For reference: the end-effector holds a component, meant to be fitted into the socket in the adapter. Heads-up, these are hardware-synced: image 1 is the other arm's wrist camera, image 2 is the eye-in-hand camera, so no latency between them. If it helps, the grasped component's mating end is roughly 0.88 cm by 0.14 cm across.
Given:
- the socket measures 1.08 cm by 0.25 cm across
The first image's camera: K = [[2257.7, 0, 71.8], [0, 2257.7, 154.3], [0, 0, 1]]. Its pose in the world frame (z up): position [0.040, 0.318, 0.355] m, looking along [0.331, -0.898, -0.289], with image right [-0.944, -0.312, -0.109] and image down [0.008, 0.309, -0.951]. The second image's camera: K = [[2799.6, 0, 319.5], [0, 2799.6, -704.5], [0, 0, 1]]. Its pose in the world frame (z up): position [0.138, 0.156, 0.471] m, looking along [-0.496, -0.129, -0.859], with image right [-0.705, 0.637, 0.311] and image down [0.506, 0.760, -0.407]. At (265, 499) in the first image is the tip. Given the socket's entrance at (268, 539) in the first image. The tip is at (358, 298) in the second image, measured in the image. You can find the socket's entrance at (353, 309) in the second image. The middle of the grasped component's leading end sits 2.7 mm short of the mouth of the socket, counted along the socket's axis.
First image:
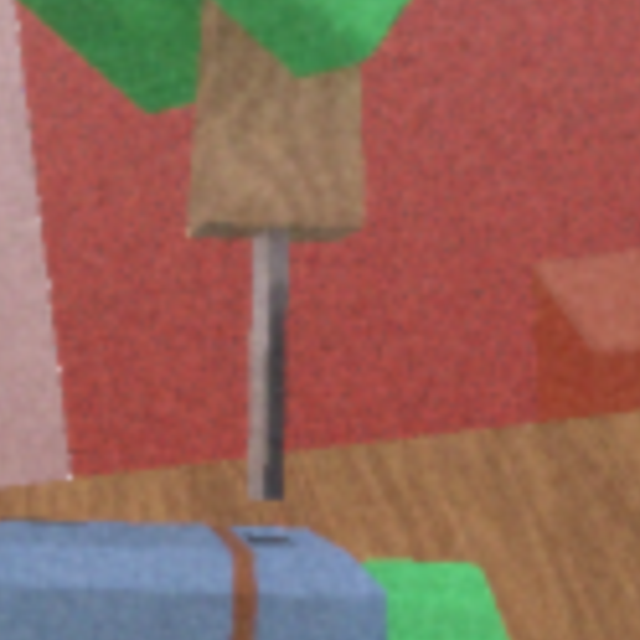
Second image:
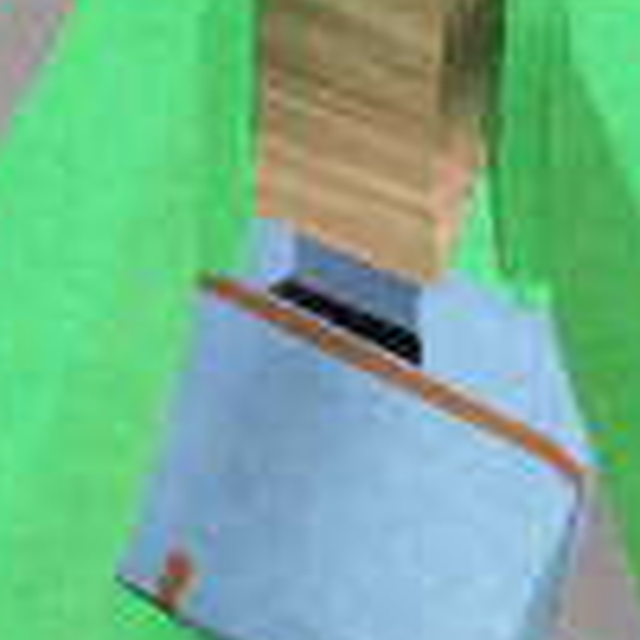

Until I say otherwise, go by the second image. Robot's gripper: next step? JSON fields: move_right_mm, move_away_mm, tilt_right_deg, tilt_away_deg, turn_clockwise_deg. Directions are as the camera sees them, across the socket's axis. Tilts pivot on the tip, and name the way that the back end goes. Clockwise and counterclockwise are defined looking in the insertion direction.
{"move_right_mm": -0.3, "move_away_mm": 0.4, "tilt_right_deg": 0, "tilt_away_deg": 0, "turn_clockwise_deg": 3}
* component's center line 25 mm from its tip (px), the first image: (274, 133)
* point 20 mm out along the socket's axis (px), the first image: (275, 245)
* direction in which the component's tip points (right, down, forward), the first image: [-0.03, 0.99, -0.12]
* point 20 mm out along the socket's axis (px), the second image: (361, 170)
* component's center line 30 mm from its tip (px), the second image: (371, 77)
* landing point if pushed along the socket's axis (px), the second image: (357, 316)
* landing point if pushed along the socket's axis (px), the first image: (265, 540)
